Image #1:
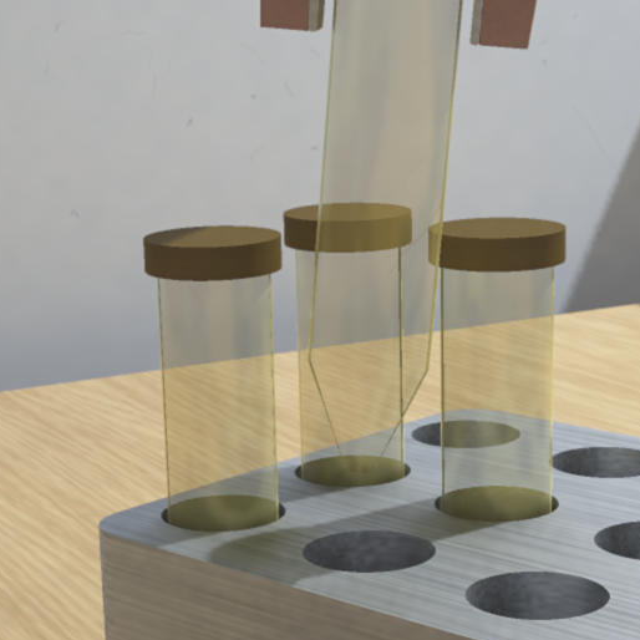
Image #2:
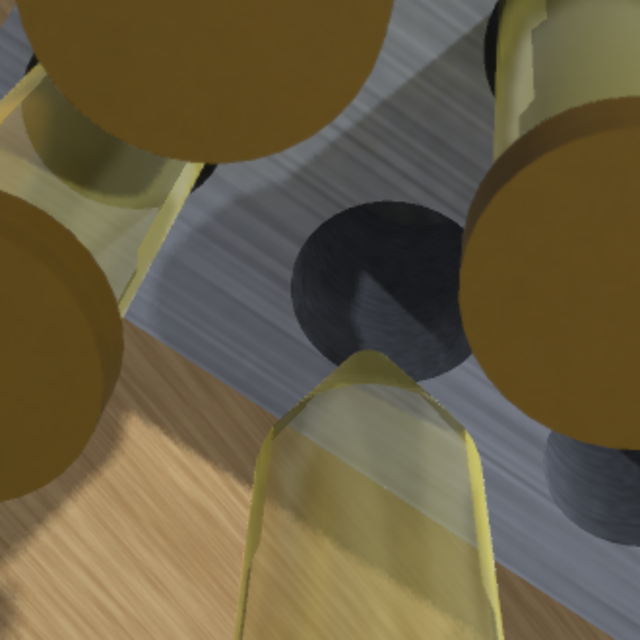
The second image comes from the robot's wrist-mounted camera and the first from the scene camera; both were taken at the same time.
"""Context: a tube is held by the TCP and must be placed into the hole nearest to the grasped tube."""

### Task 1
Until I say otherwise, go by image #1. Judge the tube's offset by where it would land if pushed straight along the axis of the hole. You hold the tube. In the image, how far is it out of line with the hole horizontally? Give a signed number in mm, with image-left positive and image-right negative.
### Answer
+2 mm
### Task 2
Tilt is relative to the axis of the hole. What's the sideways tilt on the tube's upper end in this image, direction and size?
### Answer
Right, 6°
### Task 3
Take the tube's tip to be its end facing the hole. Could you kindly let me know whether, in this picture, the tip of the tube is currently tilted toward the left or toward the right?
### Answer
The tip is tilted toward the left.
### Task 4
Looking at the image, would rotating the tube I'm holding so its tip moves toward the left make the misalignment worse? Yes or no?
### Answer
Yes
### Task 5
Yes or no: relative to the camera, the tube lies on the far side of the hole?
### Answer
No
